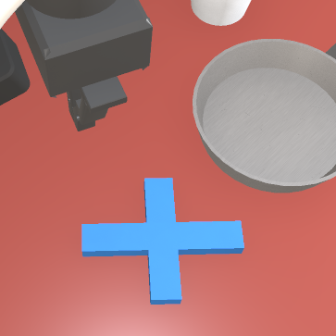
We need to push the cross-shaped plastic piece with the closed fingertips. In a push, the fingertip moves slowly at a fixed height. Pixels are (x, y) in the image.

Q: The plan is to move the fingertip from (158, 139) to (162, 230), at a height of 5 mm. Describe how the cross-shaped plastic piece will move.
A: It slides along with almost no turn.
